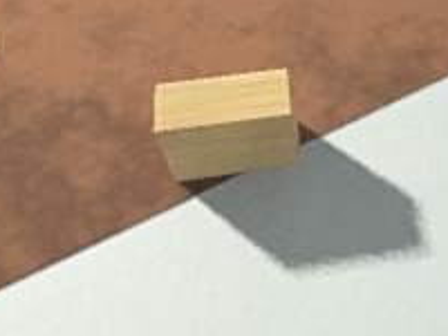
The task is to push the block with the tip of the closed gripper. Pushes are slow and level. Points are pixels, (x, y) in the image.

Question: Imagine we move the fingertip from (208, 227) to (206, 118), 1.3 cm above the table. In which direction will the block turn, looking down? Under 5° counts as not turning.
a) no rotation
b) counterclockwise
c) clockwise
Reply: c
